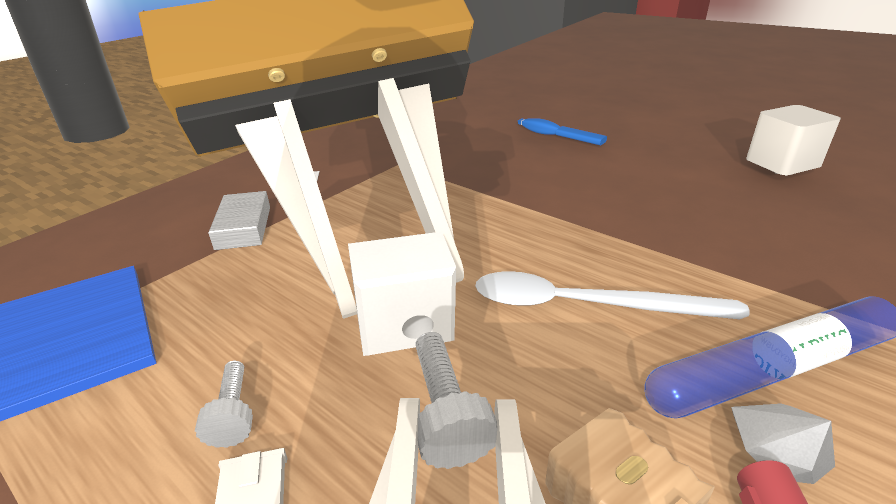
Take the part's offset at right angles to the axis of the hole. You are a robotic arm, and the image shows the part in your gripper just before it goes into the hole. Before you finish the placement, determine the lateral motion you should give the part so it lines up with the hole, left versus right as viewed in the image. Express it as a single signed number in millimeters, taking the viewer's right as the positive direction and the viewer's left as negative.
-1.9 mm

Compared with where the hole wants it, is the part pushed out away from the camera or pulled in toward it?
Pulled in

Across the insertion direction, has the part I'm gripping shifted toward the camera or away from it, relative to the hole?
It has shifted toward the camera.

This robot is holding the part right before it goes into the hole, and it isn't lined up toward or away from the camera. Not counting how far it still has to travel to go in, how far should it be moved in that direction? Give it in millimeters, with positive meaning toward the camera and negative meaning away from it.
-1.9 mm
